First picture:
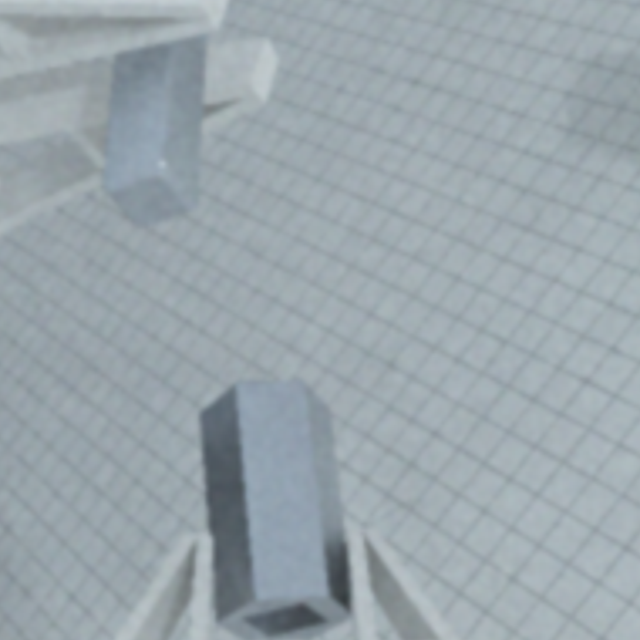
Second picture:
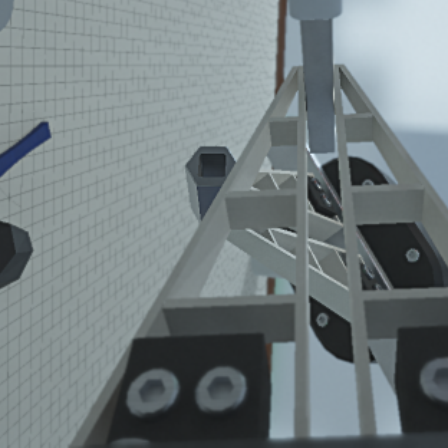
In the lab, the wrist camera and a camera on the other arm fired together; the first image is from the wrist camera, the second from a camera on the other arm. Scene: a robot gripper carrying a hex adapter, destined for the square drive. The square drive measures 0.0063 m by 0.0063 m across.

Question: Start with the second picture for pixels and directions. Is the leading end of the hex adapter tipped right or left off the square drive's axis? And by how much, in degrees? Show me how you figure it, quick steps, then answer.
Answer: Leading end at [212, 165]
10 mm back along its center line: [213, 184]
If it were straight, that would be at [218, 186]
The difference has a component of 4.8 px left
At about 3.84 px/mm, that's 4.8 / 3.84 = 1.2 mm
Its rear end leans asin(1.2 / 10) = 7° that way, so its leading end points right
So: right, 7°

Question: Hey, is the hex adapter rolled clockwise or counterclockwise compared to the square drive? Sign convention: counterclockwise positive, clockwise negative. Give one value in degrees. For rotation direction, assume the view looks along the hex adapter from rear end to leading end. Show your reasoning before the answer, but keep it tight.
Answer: Across its leading end, its midline runs from [186, 164] to [237, 165]
Matched to the square drive, that would run from [186, 164] to [237, 166]
So it's rolled about 1° clockwise
So: -1

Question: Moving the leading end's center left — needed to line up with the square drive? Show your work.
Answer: Leading end at [212, 165], square drive at [321, 144]
Gap along the axis ≈ 3.3 mm
Pushed straight on, it lands at [209, 157]
Its miss has a component of 112.7 px left
Scale that way ≈ 4.06 px/mm
Offset = 112.7 / 4.06 = 27.8 mm
So: no

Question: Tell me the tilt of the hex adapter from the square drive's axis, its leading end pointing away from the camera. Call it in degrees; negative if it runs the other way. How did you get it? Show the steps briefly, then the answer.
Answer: Leading end at [212, 165]
10 mm back along its center line: [213, 184]
If it were straight, that would be at [218, 186]
The difference has a component of 2.4 px farther from the camera
At about 3.19 px/mm, that's 2.4 / 3.19 = 0.8 mm
Its rear end leans asin(0.8 / 10) = 5° that way, so its leading end points closer to the camera
So: -5

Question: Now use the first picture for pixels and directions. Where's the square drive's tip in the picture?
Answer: [149, 201]

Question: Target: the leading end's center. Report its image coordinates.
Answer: [264, 408]

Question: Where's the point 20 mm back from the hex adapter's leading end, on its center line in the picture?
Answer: [282, 588]

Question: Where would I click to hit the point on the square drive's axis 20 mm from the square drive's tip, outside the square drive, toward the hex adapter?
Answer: [135, 391]

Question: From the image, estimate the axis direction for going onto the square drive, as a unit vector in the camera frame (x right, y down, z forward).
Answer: [0.02, -0.90, 0.43]

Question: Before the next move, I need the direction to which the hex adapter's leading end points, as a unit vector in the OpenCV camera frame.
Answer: [-0.09, -0.94, 0.34]

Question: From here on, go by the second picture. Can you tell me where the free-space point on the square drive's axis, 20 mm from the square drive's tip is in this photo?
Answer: [323, 187]

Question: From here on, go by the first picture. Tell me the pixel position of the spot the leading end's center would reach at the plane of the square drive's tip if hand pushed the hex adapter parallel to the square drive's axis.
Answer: [265, 382]

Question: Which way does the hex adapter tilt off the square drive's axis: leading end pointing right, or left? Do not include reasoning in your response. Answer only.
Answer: left

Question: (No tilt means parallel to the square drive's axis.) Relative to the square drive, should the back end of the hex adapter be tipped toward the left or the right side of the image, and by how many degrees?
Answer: Toward the left side, 7 degrees
